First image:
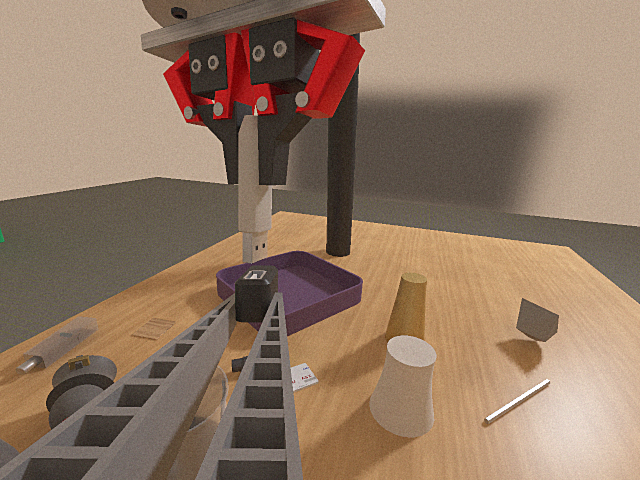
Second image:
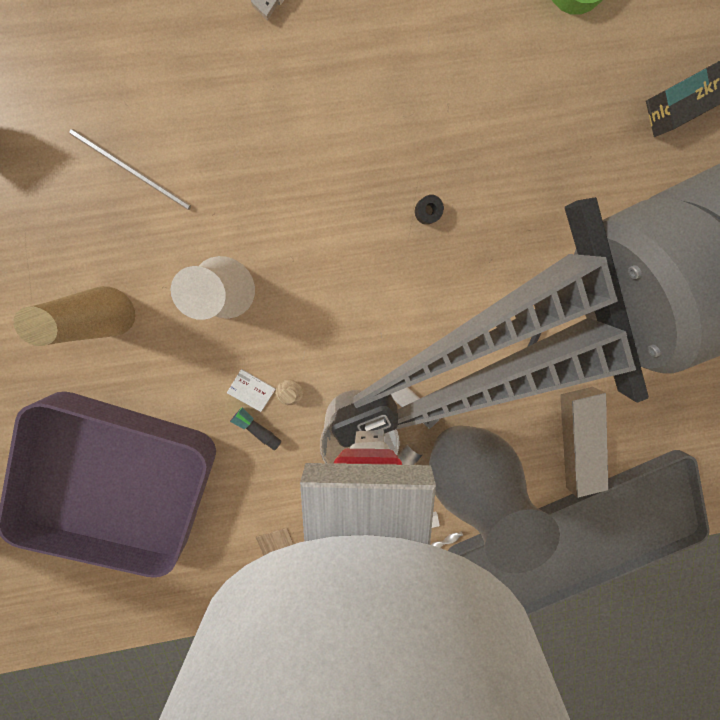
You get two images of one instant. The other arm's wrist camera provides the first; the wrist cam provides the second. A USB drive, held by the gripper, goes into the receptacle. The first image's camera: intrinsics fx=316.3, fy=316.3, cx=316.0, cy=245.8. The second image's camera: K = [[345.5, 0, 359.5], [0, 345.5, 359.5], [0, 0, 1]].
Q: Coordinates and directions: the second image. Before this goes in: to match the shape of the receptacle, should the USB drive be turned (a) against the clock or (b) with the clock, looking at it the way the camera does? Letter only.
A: a

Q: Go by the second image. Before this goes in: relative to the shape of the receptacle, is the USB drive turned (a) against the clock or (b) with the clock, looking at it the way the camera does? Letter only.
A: b

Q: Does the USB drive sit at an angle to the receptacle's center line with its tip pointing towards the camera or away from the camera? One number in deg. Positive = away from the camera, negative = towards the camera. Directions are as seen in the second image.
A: 3

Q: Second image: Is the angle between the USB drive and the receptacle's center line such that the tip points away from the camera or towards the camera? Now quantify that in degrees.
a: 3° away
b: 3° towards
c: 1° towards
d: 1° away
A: a

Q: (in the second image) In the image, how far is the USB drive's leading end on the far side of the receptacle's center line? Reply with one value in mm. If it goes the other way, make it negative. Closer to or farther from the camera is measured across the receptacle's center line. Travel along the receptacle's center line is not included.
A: 1.2

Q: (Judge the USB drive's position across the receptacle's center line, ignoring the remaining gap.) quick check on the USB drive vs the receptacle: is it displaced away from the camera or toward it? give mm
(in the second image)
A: away from the camera, 1.2 mm

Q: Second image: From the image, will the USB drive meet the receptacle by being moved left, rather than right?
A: No

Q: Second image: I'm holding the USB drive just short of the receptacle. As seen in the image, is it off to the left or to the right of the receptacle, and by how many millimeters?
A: To the left, 1.2 mm

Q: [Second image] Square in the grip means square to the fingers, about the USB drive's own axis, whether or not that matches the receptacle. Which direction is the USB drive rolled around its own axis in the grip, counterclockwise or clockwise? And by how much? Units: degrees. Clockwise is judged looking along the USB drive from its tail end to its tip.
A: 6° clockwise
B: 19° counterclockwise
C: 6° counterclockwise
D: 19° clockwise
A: C
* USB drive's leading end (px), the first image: (255, 259)
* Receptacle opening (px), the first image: (255, 274)
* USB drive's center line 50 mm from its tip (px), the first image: (256, 128)
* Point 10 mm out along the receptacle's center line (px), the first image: (255, 249)
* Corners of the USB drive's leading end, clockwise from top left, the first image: (241, 262), (258, 256), (267, 257), (251, 263)
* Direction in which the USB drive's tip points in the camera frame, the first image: [-0.05, 0.98, 0.20]
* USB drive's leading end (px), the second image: (370, 434)
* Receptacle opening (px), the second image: (374, 425)
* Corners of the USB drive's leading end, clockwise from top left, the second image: (356, 431), (383, 429), (384, 438), (357, 440)
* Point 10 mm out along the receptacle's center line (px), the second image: (372, 438)
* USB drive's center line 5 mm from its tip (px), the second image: (370, 440)
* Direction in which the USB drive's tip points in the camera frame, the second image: [0.06, -0.32, 0.95]
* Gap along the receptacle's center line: 5.7 mm
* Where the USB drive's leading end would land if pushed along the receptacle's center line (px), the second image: (371, 427)
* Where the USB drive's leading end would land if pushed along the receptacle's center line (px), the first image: (255, 273)
